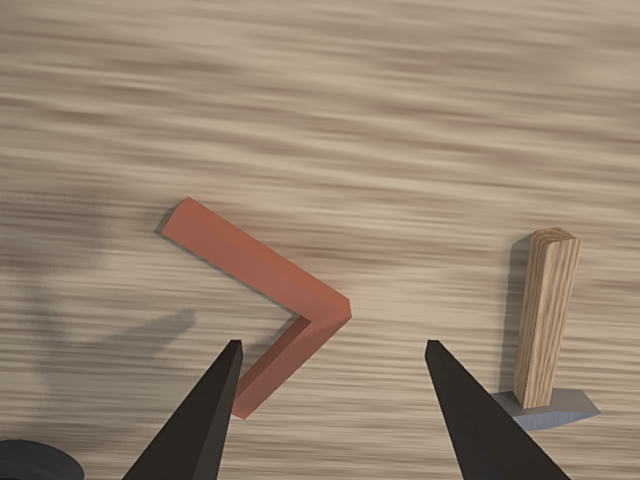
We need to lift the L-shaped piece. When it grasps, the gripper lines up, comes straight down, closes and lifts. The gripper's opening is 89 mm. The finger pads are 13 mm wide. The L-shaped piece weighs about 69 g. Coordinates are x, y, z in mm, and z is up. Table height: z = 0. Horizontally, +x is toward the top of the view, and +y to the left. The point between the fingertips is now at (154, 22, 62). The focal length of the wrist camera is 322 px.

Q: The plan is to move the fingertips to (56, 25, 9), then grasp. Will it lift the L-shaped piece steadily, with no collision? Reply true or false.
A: false

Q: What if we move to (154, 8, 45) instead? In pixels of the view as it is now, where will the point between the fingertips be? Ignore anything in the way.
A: (359, 323)

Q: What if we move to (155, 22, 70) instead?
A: (335, 360)

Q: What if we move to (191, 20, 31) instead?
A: (337, 250)

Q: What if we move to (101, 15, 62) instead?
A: (346, 416)

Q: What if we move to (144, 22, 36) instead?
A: (333, 327)

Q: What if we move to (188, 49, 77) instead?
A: (270, 314)
